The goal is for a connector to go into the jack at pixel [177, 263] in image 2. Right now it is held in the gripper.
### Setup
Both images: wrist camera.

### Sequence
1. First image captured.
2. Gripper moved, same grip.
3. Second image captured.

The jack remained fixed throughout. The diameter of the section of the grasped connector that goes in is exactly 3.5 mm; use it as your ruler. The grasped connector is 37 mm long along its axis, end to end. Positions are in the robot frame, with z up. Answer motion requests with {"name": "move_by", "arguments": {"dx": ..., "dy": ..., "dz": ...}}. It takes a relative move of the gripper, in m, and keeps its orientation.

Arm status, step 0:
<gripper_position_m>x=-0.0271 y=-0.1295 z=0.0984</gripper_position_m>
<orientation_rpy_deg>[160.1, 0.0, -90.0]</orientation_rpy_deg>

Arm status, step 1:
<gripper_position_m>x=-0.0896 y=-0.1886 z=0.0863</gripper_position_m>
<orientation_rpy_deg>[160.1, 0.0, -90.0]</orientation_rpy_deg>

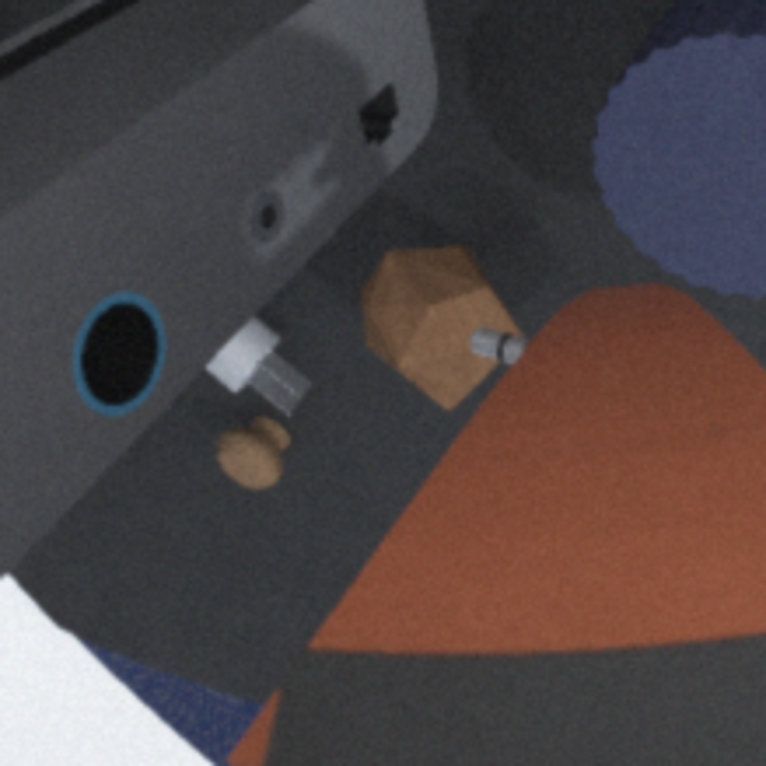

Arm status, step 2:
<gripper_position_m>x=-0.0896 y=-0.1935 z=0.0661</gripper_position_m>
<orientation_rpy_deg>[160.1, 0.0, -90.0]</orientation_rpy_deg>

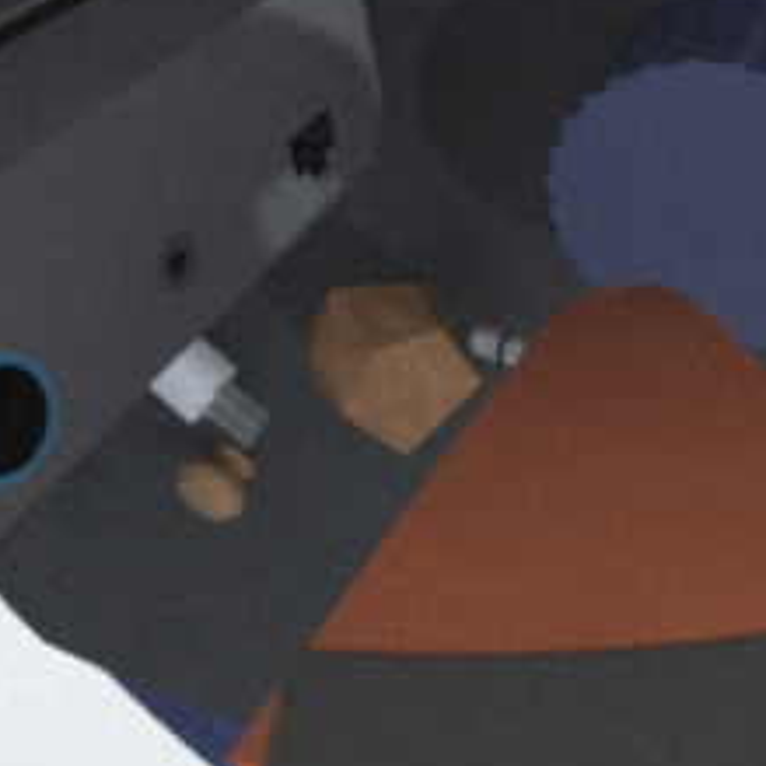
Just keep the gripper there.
{"name": "move_by", "arguments": {"dx": 0.0000, "dy": 0.0000, "dz": 0.0000}}

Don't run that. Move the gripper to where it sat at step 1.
{"name": "move_by", "arguments": {"dx": 0.0000, "dy": 0.0049, "dz": 0.0202}}
